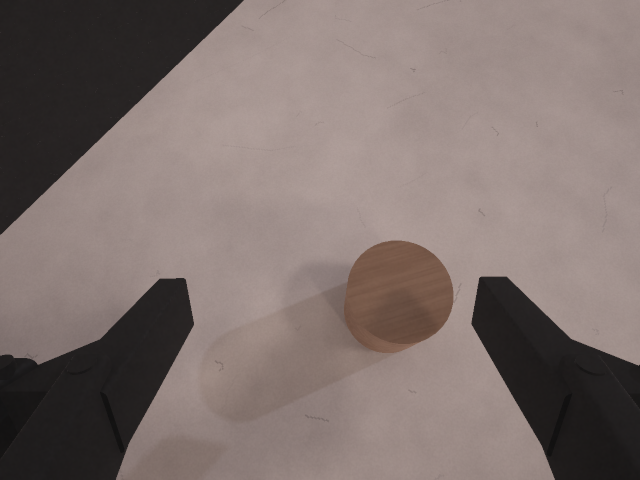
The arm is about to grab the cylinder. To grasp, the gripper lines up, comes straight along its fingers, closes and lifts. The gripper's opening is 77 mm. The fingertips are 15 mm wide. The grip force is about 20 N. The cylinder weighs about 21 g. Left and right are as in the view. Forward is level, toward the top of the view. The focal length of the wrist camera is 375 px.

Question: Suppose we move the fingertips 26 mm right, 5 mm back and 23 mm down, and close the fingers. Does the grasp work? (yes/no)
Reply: no

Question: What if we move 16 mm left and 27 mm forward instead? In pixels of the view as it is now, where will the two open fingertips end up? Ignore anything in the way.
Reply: [147, 213] and [405, 211]

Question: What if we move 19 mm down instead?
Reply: [211, 313] and [453, 312]

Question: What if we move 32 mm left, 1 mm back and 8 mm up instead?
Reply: [54, 302] and [356, 301]

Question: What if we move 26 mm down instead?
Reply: [217, 318] and [446, 318]

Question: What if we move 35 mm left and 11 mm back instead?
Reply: [54, 345] and [345, 345]

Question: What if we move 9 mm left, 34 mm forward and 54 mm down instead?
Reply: [222, 251] and [398, 250]

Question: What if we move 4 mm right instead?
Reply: [205, 302] and [490, 301]
